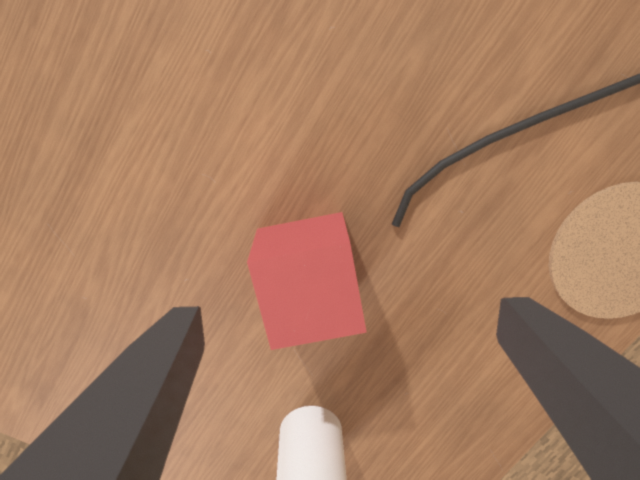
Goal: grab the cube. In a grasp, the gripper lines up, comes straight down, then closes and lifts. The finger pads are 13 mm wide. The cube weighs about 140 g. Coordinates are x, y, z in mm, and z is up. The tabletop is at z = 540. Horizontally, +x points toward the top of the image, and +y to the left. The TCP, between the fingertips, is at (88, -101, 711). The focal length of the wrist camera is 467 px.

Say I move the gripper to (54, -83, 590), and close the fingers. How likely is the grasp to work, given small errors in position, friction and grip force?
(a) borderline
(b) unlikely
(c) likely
a
